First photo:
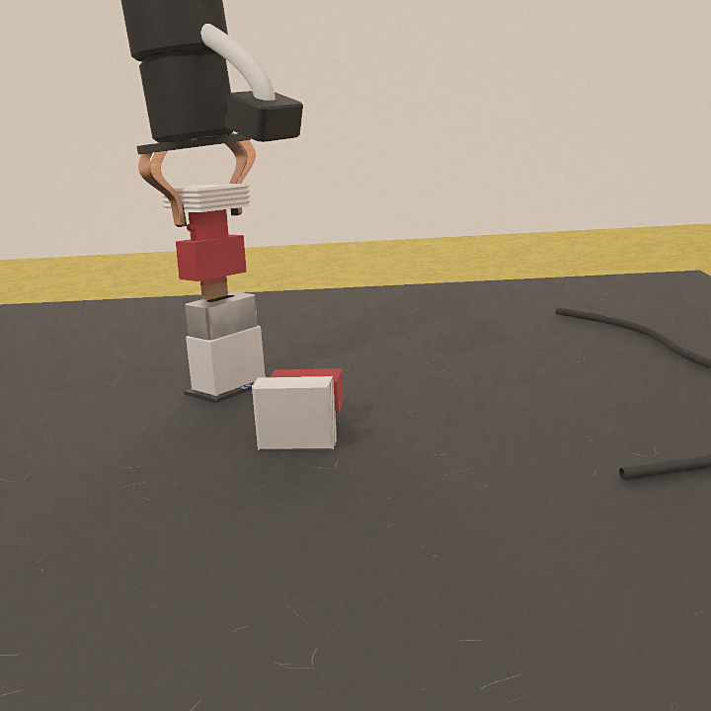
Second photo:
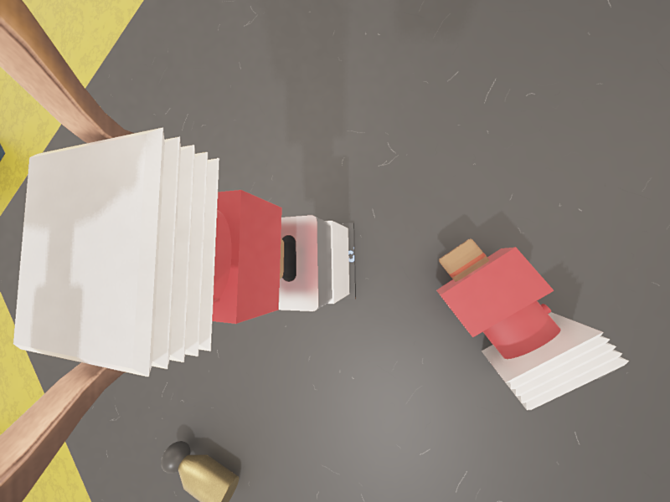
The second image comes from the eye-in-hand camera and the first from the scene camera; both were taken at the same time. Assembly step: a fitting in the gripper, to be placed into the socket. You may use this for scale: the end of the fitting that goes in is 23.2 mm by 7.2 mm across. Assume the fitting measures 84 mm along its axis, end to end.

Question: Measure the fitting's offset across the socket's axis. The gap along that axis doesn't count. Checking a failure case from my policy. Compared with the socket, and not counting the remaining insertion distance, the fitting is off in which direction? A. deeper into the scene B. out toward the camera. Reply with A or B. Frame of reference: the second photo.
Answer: A
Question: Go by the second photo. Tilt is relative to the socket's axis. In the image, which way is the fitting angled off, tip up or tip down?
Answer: Tip down
